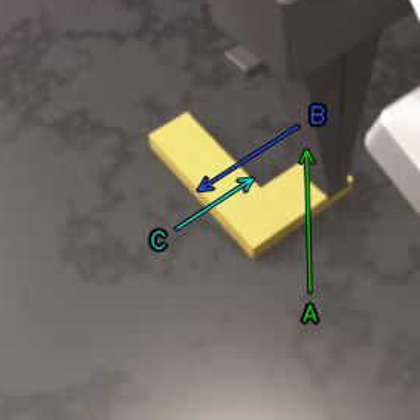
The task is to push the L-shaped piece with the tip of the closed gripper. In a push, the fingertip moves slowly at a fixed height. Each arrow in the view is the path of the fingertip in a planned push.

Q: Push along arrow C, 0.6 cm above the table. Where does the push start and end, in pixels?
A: From [176, 228] to [252, 179]

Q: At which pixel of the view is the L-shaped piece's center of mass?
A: [246, 184]

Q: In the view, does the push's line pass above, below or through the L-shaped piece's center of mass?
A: Through it

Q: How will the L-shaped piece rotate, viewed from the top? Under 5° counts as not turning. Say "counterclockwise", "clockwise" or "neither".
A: neither
